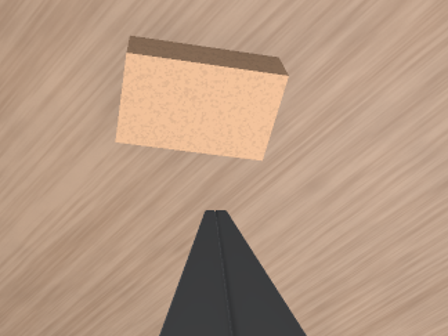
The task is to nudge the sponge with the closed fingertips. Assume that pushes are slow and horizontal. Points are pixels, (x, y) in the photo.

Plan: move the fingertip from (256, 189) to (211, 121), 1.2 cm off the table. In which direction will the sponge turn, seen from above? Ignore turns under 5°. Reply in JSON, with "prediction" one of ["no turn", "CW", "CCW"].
{"prediction": "CCW"}
